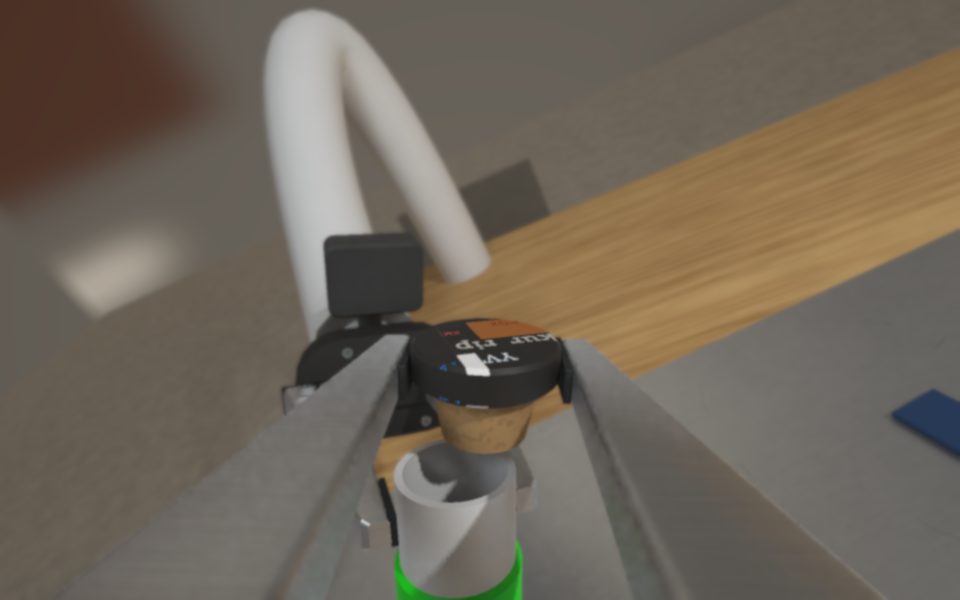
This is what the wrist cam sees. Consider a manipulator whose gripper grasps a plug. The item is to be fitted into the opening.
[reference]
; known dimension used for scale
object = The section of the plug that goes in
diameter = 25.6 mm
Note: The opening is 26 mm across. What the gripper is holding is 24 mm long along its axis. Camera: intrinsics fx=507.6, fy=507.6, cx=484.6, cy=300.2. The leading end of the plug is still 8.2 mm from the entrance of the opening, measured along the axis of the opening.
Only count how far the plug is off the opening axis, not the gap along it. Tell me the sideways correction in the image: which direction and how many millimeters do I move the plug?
Left, 7.4 mm

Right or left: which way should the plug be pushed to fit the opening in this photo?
It should be pushed to the left.
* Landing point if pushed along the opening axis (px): (484, 458)

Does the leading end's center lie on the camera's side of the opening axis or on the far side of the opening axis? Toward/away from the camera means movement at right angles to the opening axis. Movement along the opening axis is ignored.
Far side

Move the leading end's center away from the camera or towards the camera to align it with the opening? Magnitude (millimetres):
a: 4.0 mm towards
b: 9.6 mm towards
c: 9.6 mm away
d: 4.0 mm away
a
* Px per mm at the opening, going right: 4.1

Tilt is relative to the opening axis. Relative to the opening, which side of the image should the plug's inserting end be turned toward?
Right

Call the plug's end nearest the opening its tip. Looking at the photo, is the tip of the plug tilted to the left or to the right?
To the left.
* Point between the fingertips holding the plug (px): (485, 350)

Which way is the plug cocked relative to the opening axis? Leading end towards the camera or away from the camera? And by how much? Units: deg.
Away, 1°
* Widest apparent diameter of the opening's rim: 106 px
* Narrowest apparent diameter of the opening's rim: 61 px
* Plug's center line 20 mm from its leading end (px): (485, 355)
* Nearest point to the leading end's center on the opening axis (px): (454, 439)
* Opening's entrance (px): (455, 469)
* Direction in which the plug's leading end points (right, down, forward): [-0.02, 0.96, 0.28]
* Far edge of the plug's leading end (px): (482, 409)
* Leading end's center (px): (483, 429)
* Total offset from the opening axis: 8.4 mm
